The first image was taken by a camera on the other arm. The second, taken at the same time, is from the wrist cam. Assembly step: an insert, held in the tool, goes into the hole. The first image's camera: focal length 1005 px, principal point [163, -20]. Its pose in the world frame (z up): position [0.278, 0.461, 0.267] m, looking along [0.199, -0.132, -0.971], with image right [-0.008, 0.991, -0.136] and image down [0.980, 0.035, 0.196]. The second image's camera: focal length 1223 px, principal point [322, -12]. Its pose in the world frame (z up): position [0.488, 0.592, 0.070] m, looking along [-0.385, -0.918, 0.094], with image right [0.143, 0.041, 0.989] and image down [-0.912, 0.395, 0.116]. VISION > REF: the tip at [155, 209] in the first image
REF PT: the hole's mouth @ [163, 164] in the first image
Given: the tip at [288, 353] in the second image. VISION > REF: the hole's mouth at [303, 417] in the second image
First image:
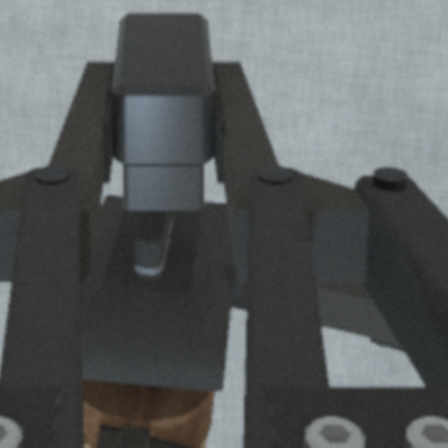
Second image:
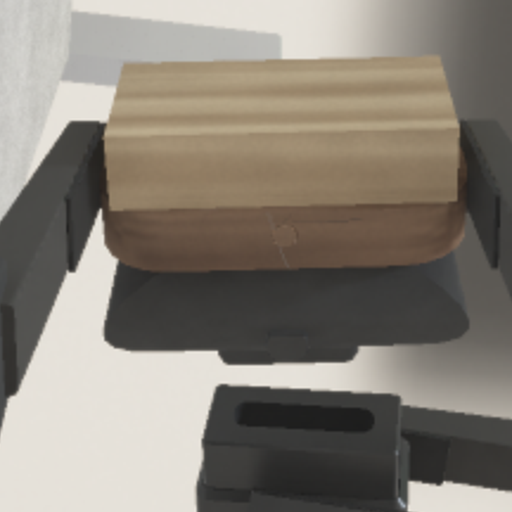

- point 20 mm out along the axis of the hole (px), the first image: [163, 255]
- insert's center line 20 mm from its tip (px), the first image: [155, 296]
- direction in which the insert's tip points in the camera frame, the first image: [0.00, -0.94, -0.35]
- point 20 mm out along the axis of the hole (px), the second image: [301, 315]
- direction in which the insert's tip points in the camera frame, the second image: [0.01, 0.92, 0.38]
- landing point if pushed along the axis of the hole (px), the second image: [290, 409]
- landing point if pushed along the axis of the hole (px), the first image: [155, 158]

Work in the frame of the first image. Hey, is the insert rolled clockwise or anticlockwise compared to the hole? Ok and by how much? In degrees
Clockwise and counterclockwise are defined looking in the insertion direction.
7° anticlockwise

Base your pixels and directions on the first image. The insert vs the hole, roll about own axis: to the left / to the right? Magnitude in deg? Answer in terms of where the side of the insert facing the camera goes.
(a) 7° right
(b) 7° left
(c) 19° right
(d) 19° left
b

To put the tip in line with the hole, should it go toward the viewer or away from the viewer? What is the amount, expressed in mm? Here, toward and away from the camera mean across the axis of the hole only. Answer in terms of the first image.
2 mm toward

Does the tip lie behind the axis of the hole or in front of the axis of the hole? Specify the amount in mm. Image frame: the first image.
2 mm behind

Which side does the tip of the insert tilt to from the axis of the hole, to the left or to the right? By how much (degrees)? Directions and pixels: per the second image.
0°
